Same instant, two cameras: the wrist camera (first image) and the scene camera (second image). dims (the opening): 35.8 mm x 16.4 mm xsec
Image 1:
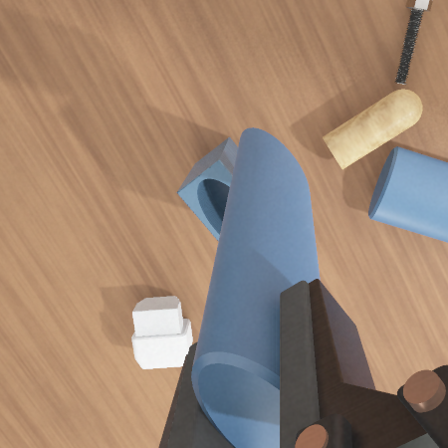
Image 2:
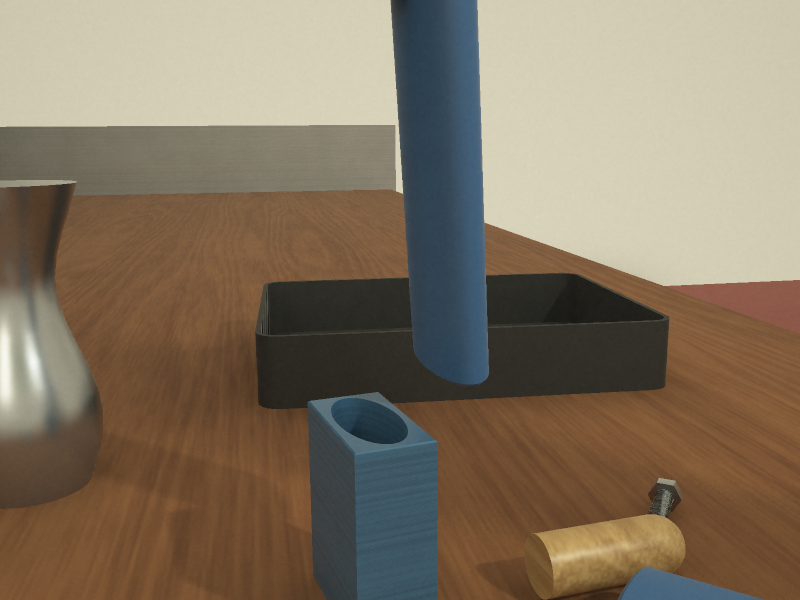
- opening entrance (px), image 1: (231, 217)
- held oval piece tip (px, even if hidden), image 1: (275, 168)
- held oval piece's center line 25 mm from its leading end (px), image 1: (274, 198)
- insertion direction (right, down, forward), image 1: [-0.01, -0.29, 0.96]
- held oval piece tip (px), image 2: (449, 361)
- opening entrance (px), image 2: (368, 419)
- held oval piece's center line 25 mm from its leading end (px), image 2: (445, 274)
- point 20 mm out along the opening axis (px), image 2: (366, 342)
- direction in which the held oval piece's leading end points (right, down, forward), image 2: [0.07, 0.94, 0.34]
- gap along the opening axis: 10.4 mm
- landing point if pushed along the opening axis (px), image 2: (449, 398)
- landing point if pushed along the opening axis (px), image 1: (275, 162)
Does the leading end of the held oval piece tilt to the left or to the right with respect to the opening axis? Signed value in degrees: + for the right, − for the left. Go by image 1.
0.9
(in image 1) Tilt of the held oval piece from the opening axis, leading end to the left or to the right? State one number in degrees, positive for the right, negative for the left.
0.9
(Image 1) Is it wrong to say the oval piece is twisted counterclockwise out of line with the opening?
Yes
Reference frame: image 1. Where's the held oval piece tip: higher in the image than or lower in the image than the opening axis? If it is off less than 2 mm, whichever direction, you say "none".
higher
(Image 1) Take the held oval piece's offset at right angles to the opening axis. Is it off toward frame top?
Yes
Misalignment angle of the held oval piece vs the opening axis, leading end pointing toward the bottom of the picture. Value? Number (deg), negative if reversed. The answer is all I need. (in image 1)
-9.1
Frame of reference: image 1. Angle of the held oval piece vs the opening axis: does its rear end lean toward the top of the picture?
no
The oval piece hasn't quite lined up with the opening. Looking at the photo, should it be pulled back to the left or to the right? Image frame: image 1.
It should be pulled back to the left.
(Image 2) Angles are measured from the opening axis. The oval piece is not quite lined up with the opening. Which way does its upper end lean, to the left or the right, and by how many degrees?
To the left, 3.3°
